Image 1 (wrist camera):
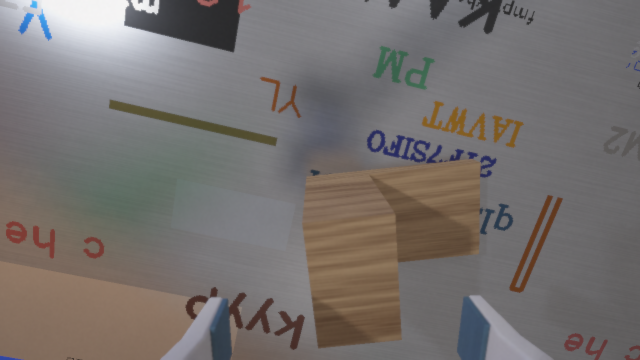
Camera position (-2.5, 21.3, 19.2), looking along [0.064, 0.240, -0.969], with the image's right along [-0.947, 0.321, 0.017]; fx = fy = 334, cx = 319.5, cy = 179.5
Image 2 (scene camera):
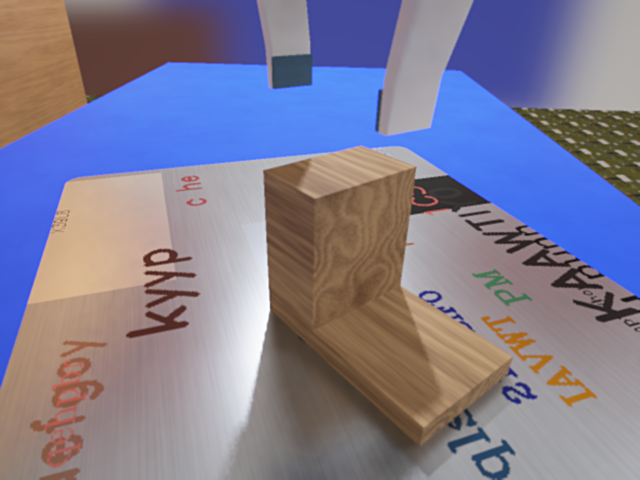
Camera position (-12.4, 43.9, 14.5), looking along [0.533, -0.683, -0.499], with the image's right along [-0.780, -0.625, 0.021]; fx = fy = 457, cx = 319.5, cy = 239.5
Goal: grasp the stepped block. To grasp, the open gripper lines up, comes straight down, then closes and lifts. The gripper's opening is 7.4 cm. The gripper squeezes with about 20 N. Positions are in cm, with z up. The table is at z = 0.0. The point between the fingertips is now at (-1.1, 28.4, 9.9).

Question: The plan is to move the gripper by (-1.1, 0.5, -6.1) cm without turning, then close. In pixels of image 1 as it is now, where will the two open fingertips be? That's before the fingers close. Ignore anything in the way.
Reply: (284, 245) and (432, 245)

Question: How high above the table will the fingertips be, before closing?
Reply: 3.8 cm

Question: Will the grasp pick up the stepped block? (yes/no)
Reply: yes

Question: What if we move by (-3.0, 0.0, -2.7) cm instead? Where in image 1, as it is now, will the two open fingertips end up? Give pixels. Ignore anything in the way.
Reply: (318, 257) and (504, 256)

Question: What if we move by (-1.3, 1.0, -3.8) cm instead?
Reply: (287, 278) and (456, 277)

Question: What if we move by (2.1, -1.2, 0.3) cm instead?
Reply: (149, 321) and (390, 318)

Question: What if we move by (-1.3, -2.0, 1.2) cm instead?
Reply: (237, 281) and (509, 279)

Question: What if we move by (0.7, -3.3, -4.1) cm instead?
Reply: (207, 201) and (384, 201)
